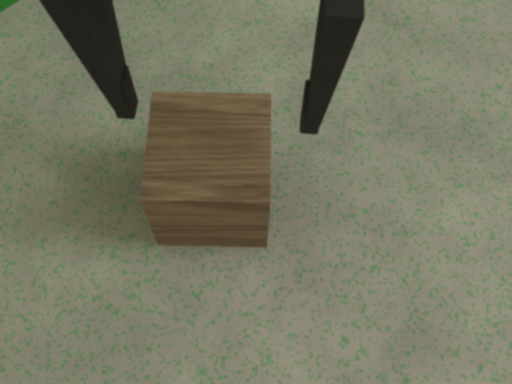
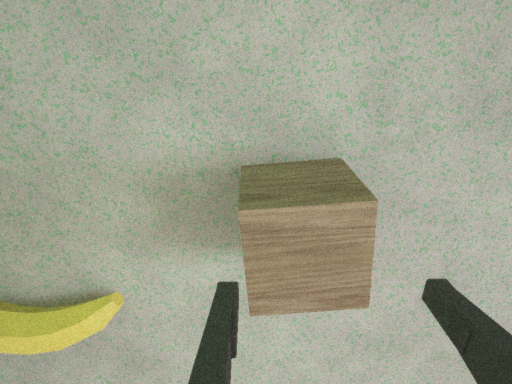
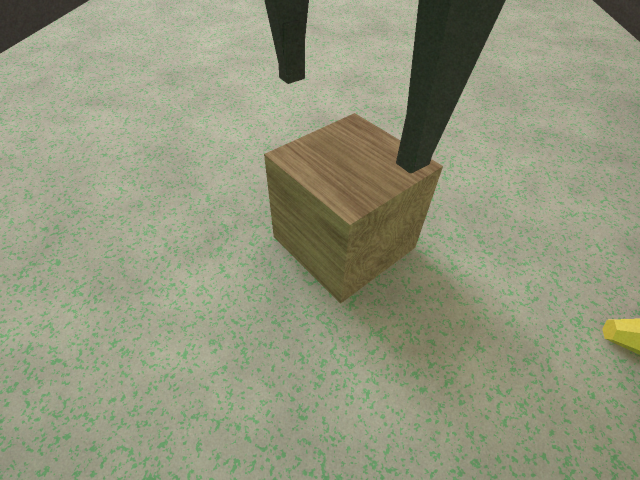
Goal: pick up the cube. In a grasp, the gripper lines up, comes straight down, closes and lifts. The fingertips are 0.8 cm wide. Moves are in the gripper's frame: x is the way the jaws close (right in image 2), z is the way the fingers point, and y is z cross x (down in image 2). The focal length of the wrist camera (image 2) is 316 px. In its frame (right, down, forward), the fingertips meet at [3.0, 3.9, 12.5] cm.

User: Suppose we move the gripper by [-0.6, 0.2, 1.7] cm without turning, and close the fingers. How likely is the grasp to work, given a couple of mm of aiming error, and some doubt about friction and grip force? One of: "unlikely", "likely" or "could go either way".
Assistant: unlikely
